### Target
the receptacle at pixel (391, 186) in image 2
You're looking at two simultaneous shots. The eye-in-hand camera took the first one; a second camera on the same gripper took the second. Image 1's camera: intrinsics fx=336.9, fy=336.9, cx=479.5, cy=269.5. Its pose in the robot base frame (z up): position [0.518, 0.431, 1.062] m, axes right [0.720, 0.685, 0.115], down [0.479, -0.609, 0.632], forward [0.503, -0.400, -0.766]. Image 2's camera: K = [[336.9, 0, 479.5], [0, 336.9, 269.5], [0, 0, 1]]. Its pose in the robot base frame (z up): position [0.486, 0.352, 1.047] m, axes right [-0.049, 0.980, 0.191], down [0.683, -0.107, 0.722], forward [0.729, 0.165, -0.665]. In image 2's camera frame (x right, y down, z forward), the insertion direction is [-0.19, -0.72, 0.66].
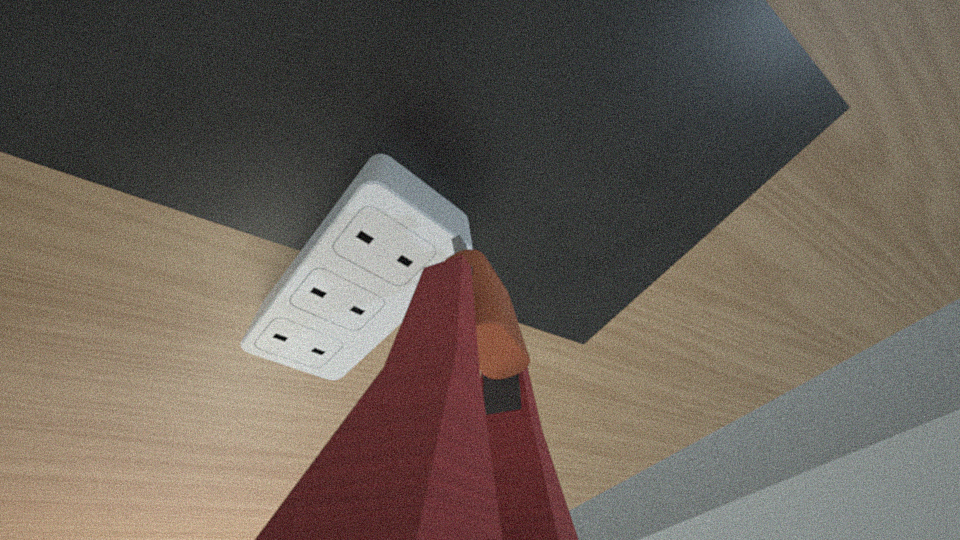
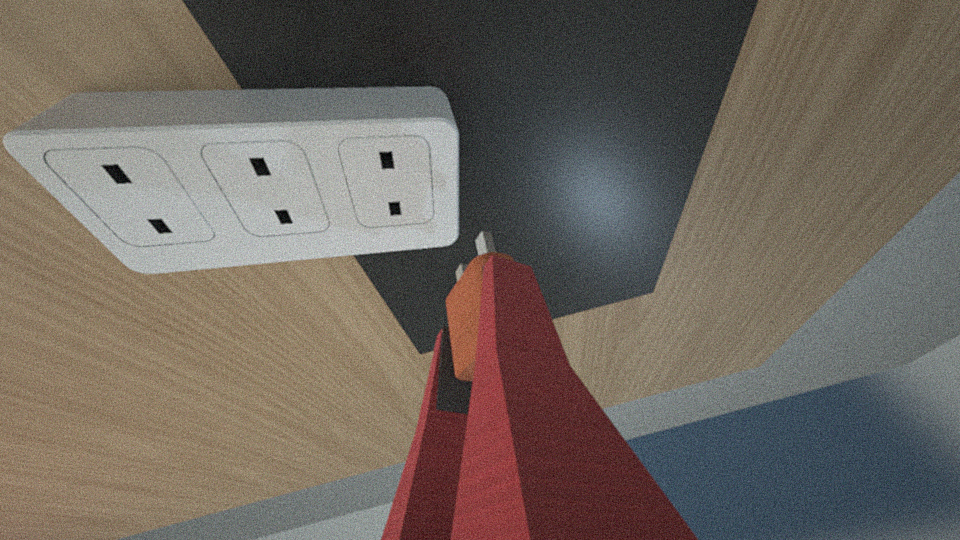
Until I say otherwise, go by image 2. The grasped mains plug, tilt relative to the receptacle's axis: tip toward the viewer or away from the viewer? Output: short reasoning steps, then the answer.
Tip at x=472, y=252
20 mm back along its center line: x=479, y=291
If it were straight, that would be at x=481, y=287
The difference has a component of 4.0 px away from the viewer
At about 1.6 px/mm, that's 4.0 / 1.6 = 2.5 mm
Its rear end leans asin(2.5 / 20) = 7° that way, so its tip points toward the viewer
So: toward
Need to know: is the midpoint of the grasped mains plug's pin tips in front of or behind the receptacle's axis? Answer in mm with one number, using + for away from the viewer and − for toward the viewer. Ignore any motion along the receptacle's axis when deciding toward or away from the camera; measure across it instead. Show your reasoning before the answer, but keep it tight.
Image 2: tip at x=472, y=252, receptacle at x=391, y=186
Image 1: tip at x=470, y=257, receptacle at x=385, y=249
Let g be the gap along the axis, d the offset away from image 2's camera, and s the offset to the right in image 2
s ≈ 28.5 mm
In image 2 it looks 26.7 mm out along the axis: 0.54 g + 0.83 d - 0.16 s = 26.7
In image 1 it looks 35.5 mm across the axis (right is positive): 0.93 d + 0.38 s = 35.5
Solving: g = 17.1 mm, d = 26.5 mm
So: 26.5
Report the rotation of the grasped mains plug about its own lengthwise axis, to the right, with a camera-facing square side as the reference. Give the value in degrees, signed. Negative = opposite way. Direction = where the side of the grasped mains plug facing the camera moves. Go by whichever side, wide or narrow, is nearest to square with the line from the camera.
31
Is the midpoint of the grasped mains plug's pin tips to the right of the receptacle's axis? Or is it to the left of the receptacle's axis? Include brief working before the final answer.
Tip at x=472, y=252, receptacle at x=391, y=186
Gap along the axis ≈ 16.7 mm
Pushed straight in, it lands at x=465, y=227
Its miss has a component of 66.7 px to the right
Scale that way ≈ 2.34 px/mm
Offset = 66.7 / 2.34 = 28.5 mm
So: right
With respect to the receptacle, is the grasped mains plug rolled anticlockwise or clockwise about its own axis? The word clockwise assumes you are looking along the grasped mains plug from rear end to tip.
clockwise
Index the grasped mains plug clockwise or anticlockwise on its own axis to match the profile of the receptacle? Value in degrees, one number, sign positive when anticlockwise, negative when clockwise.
21
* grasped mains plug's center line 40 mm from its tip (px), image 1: x=489, y=332
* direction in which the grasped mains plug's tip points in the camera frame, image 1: [-0.19, -0.70, 0.69]
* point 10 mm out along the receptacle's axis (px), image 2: x=391, y=200
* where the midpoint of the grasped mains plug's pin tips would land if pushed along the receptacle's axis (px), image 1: x=466, y=235
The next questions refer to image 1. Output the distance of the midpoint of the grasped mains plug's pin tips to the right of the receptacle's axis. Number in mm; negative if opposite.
38.0
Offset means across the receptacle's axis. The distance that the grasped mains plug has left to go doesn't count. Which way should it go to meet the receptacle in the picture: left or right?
Left
